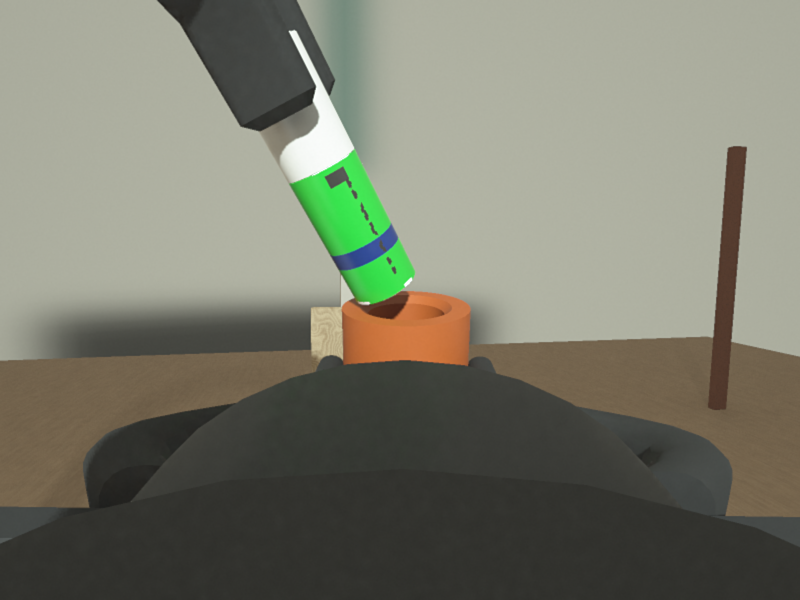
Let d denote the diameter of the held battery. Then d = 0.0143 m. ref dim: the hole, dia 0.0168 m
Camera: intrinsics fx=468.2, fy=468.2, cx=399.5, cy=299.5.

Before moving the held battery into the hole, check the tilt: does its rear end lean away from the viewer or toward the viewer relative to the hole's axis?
Toward

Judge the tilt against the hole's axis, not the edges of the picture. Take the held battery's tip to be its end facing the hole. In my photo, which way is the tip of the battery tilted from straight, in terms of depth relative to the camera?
Away from the camera

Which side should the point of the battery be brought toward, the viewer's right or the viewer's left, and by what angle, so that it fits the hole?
The viewer's left, 25.5°

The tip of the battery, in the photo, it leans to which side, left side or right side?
right
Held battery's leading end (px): [385, 286]
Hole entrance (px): [406, 306]
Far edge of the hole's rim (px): [405, 296]
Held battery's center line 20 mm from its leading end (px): [341, 203]
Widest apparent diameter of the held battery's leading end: 66 px
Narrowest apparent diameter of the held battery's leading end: 25 px
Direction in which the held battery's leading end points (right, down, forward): [0.43, 0.81, 0.41]
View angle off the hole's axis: 74.2°
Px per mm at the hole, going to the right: 4.6
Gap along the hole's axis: 0.4 cm
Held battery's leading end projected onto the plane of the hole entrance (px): [386, 305]
